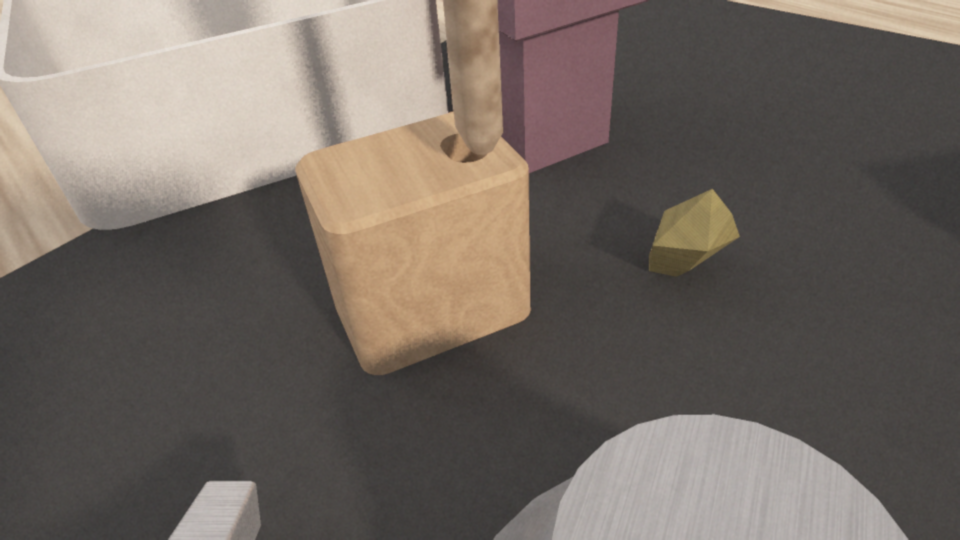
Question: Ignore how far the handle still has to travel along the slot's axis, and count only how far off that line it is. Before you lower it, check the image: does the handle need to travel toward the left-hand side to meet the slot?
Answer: Yes

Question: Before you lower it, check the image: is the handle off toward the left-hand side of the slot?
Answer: No

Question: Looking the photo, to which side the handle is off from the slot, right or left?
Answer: Right

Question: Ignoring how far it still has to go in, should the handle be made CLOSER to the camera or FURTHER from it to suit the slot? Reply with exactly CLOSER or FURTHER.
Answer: FURTHER

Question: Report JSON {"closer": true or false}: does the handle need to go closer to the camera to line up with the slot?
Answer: {"closer": false}

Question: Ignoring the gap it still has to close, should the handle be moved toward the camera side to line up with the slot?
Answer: No
